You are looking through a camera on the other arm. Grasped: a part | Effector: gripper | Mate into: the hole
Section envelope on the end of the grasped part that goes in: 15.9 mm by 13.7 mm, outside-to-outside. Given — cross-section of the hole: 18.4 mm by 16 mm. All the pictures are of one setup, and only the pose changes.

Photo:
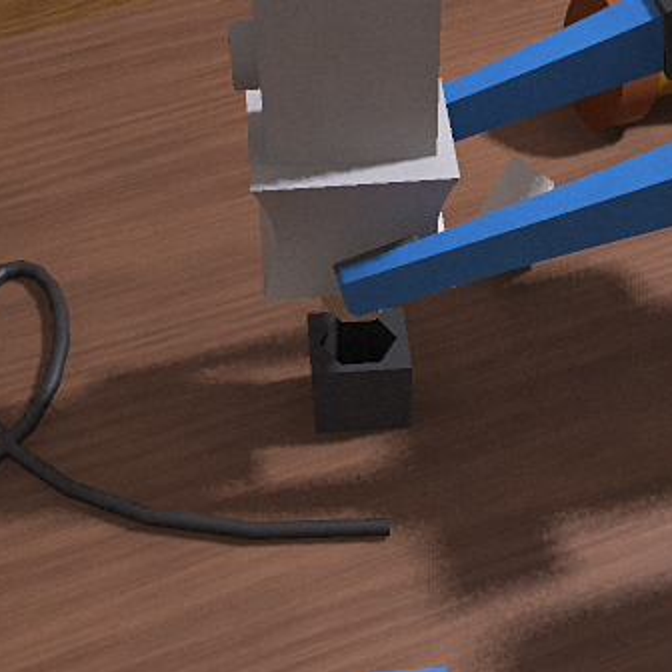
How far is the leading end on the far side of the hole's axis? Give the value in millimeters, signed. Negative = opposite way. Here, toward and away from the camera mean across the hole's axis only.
0.8

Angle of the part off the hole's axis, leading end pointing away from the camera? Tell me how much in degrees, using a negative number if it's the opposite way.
0

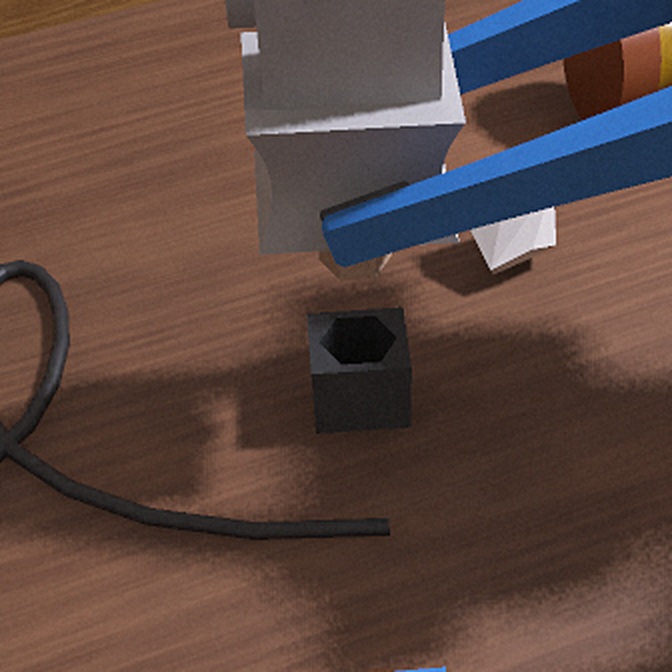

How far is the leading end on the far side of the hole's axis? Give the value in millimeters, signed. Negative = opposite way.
0.0

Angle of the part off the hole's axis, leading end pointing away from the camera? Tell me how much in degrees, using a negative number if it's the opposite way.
0

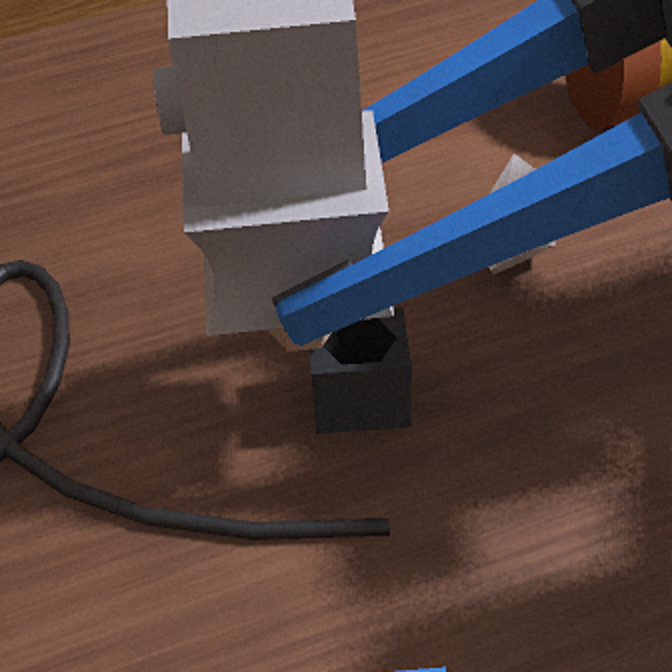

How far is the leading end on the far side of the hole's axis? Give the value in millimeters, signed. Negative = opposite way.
-0.4

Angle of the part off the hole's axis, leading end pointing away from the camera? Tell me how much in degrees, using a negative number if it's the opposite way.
0

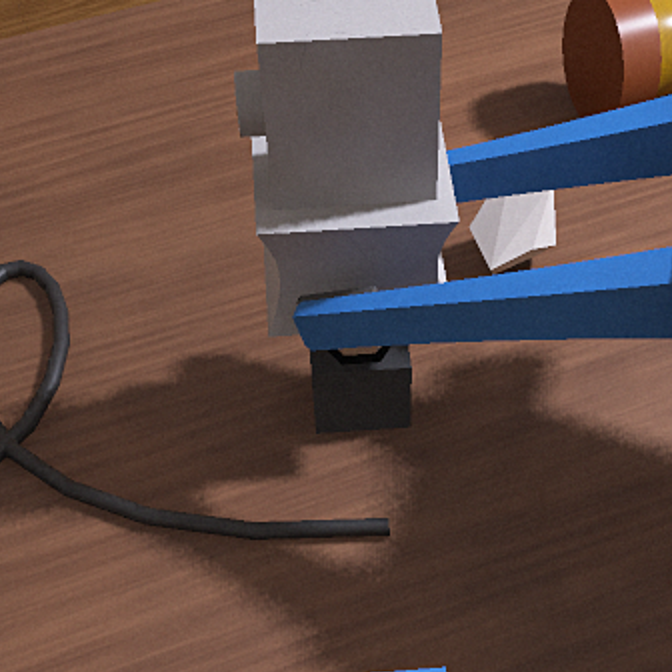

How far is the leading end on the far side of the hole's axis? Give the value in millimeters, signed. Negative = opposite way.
0.0

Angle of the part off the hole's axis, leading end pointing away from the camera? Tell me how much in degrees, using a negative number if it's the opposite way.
0

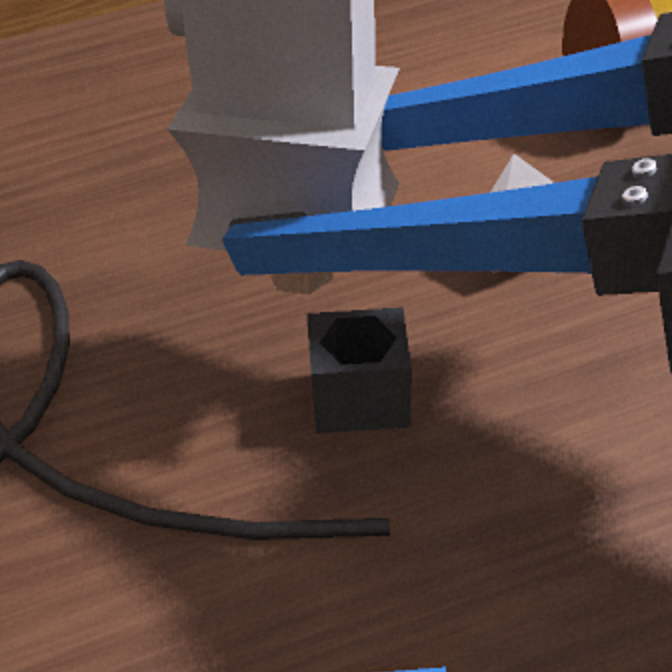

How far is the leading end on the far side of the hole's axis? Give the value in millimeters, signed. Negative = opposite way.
10.8

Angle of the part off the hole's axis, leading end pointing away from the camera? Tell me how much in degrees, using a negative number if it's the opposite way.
-5

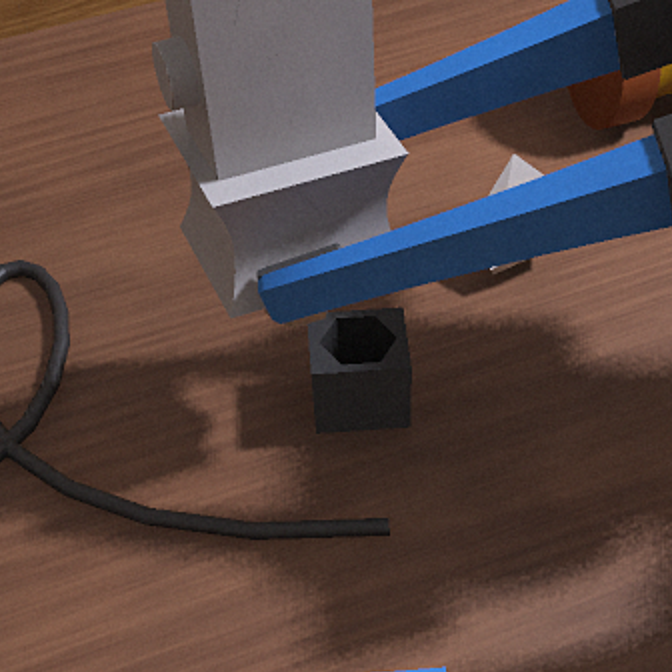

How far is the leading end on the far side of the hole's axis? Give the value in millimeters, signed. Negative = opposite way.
-0.1

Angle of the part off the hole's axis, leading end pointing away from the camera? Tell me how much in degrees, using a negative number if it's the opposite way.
-1

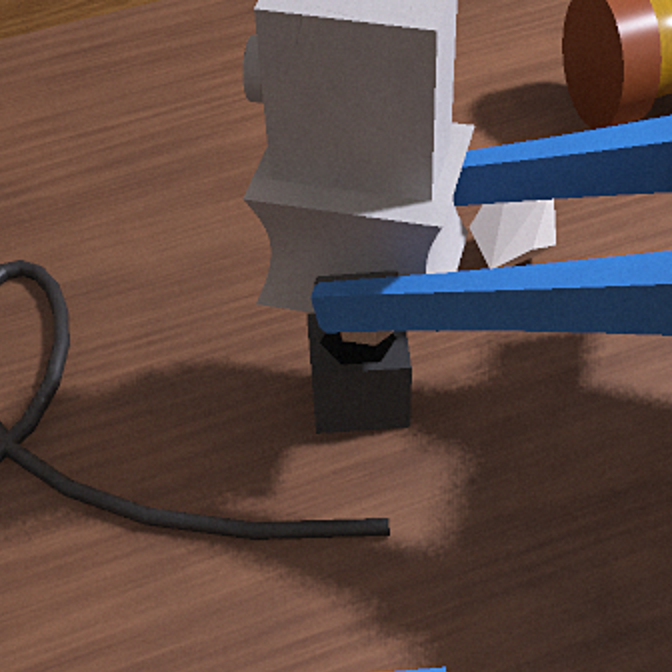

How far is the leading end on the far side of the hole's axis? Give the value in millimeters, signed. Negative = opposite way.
0.0

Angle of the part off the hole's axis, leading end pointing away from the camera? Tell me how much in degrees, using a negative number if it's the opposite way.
0

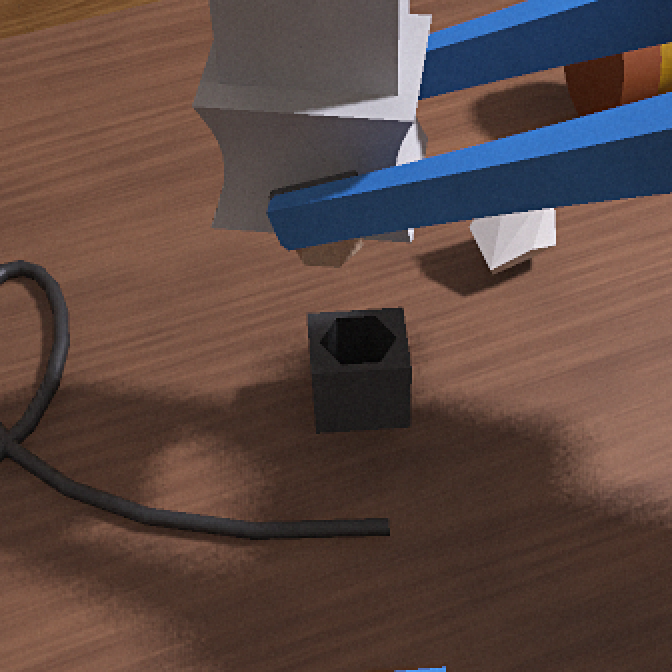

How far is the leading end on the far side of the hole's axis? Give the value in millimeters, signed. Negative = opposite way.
-0.1

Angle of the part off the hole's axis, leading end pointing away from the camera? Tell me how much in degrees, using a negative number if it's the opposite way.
1
